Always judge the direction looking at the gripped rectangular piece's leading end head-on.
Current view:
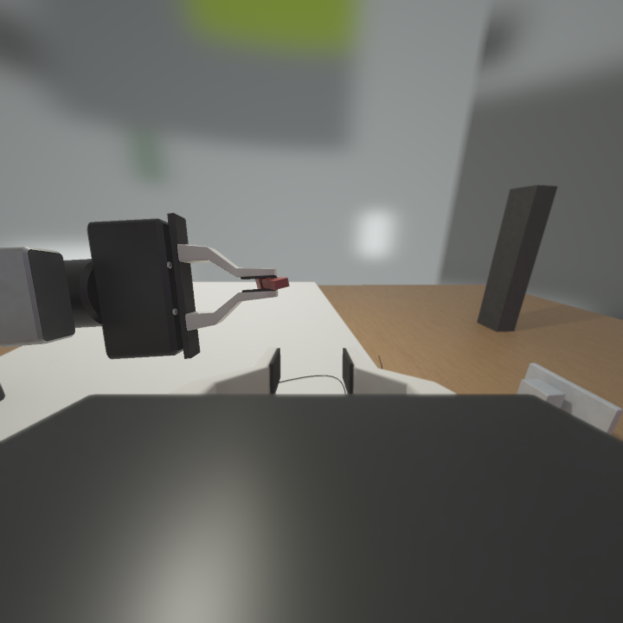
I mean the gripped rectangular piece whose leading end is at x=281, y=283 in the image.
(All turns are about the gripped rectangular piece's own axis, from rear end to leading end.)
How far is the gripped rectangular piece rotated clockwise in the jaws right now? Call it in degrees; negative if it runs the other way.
-10
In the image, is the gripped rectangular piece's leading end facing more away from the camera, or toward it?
toward
